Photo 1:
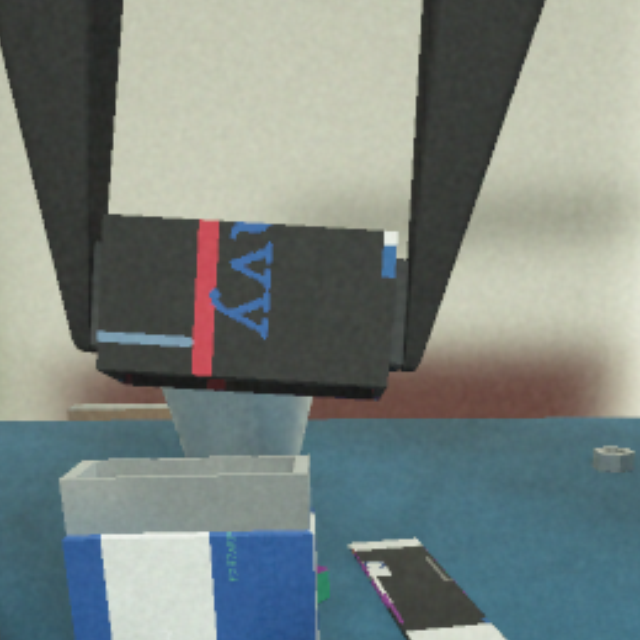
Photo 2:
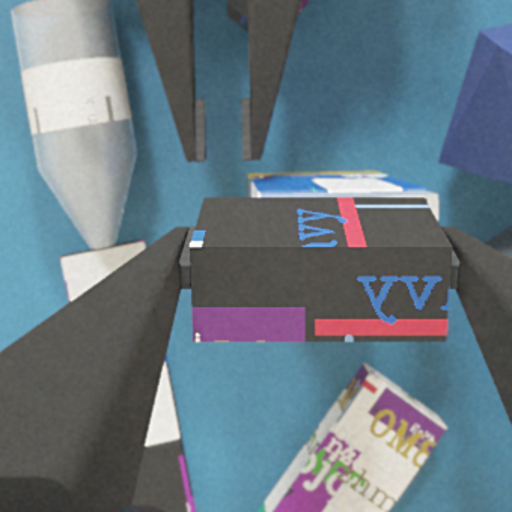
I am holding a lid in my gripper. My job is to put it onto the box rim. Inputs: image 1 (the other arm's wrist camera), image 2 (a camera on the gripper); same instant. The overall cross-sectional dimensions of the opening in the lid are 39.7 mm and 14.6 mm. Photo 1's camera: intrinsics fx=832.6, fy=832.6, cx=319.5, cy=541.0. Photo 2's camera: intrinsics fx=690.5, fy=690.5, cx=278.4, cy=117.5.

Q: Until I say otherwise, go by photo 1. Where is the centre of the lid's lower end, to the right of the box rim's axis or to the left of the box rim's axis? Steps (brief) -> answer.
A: Leading end at (247, 386), box rim at (189, 466)
Gap along the axis ≈ 12.4 mm
Pushed straight on, it lands at (251, 464)
Its miss has a component of 61.8 px right
Scale that way ≈ 6.29 px/mm
Offset = 61.8 / 6.29 = 9.8 mm
=> Right
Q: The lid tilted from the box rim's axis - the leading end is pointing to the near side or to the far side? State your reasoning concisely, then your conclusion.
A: If it were straight, the lid would be seen about 82° from end-on
It's seen about 97° from end-on
Its tail end leans 97 - 82 = 15° to the far side, so its leading end points to the near side
=> Near side
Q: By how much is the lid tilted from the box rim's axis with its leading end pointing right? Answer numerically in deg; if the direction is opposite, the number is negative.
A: -7
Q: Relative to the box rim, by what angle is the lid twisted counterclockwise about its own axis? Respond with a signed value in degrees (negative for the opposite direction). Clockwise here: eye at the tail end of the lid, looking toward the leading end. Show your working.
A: Across its leading end, its midline runs from (111, 378) to (383, 395)
Matched to the box rim, that would run from (111, 378) to (383, 395)
So it's rolled about 0°
=> 0
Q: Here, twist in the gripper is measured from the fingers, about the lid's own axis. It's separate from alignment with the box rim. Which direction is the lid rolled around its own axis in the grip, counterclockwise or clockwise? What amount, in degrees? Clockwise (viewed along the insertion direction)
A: 0°
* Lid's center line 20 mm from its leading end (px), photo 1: (254, 255)
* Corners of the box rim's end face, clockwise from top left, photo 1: (59, 479), (83, 460), (309, 454), (307, 473)
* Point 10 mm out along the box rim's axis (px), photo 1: (184, 404)
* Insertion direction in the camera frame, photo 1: [0.03, 0.95, 0.32]
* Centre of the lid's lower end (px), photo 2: (313, 238)
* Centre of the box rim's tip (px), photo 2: (351, 226)
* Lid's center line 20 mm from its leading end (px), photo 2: (319, 288)
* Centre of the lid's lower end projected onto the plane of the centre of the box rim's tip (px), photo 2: (305, 228)
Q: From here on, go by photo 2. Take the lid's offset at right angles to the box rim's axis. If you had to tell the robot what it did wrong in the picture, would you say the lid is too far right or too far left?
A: I'd say it's too far left.
